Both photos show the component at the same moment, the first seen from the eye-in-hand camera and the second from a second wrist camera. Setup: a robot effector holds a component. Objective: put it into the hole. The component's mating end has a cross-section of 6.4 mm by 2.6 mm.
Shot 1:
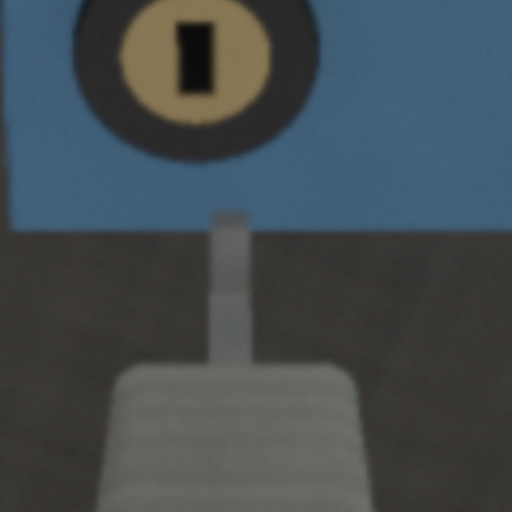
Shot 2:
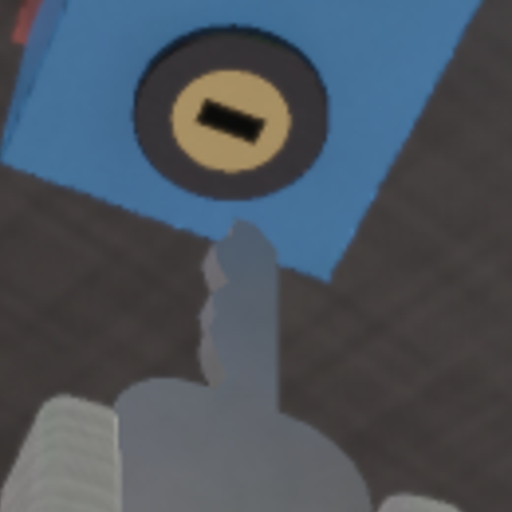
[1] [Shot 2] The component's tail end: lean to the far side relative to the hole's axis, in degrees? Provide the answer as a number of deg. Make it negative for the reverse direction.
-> 0
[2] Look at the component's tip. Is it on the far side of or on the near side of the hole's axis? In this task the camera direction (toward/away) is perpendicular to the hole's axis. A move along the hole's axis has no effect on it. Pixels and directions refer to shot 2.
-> Near side
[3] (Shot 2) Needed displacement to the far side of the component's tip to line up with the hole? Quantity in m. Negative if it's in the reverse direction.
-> 0.003
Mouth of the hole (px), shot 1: (195, 57)
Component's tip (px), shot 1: (230, 222)
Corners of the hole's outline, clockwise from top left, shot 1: (175, 20), (215, 19), (215, 95), (176, 95)
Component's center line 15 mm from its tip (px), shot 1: (230, 352)
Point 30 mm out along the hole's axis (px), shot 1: (188, 265)
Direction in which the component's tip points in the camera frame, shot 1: [0.00, -0.33, 0.94]
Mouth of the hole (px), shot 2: (230, 121)
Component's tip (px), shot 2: (240, 231)
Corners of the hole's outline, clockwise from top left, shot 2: (205, 97), (267, 120), (255, 144), (193, 122)
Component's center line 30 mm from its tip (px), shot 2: (234, 446)
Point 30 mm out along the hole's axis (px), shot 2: (223, 290)
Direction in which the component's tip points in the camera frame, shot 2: [0.09, -0.46, 0.88]
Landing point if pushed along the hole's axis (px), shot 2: (243, 101)
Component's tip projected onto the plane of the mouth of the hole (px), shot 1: (229, 61)
